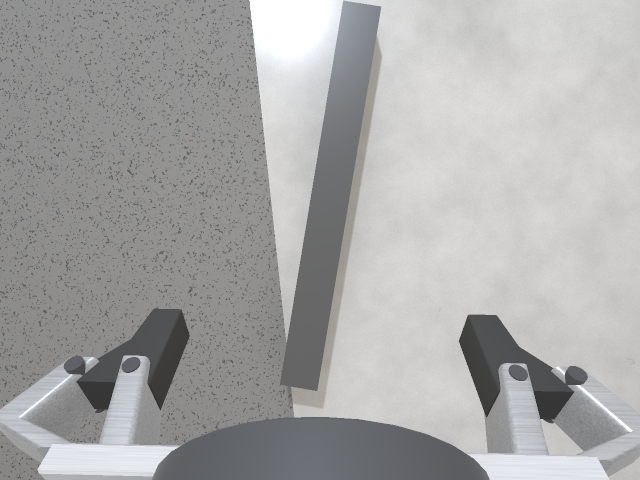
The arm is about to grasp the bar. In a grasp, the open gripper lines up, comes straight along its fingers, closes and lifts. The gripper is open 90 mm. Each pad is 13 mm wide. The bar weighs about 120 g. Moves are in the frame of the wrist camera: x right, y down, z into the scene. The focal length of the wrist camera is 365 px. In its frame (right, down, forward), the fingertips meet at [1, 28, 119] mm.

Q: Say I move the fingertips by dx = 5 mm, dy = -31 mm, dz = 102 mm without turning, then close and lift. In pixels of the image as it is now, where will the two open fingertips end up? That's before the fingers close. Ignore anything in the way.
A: [255, 234] and [404, 236]

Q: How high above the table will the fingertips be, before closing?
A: 25 mm

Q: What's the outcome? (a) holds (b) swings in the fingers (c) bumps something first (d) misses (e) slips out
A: a

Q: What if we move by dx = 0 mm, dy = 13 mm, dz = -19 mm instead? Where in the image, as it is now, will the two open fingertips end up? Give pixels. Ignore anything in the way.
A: [160, 388] and [490, 395]

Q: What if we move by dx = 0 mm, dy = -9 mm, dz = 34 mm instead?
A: [215, 284] and [430, 287]

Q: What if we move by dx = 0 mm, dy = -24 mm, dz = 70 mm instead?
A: [235, 246] and [409, 249]

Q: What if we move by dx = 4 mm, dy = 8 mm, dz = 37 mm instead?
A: [227, 323] and [438, 327]

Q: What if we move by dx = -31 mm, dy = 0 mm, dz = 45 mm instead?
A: [153, 300] and [353, 304]

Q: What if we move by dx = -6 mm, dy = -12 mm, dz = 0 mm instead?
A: [167, 286] and [444, 291]

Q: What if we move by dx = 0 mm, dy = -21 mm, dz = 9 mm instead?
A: [195, 258] and [453, 262]

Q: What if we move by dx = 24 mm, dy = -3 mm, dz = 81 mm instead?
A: [283, 283] and [447, 286]
